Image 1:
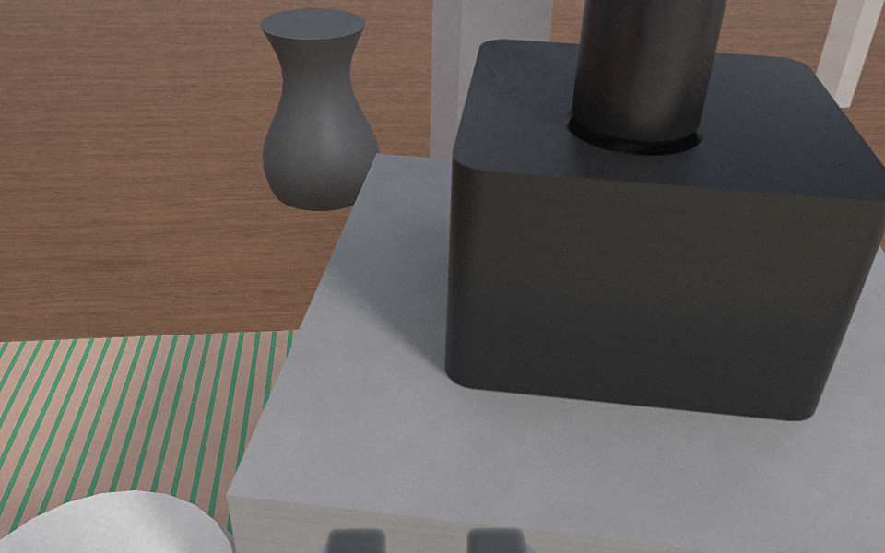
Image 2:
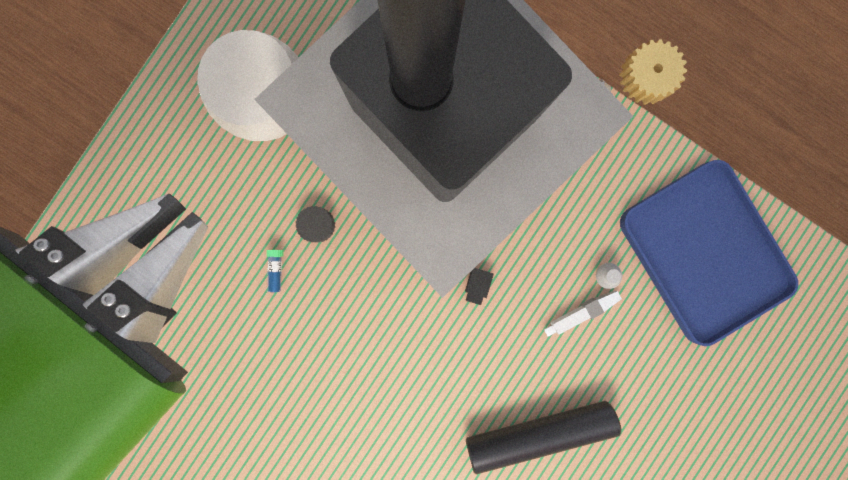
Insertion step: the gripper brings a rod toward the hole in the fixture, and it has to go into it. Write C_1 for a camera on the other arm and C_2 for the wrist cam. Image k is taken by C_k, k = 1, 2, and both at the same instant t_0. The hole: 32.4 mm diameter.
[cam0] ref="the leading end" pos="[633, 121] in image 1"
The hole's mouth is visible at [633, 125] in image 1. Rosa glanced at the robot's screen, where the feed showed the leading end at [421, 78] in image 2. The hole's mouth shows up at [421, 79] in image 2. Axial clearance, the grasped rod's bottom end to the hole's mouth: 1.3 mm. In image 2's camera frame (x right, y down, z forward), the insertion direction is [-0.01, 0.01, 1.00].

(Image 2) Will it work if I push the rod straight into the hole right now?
Yes. It's lined up and straight, so push it straight in.
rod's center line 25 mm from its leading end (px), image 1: [650, 21]
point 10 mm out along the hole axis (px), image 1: [639, 87]
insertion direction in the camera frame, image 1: [-0.03, 0.83, 0.56]
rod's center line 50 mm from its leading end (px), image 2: [421, 30]
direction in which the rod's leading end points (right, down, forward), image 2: [-0.01, 0.01, 1.00]
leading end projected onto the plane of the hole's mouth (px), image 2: [421, 79]
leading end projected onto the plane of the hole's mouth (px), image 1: [633, 125]
